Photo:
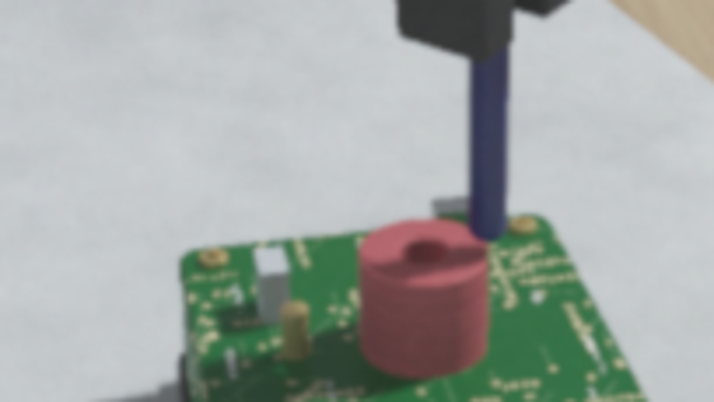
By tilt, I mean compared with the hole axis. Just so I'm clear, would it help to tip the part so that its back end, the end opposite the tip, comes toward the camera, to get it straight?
Yes

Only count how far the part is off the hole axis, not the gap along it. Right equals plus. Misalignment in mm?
8.8 mm
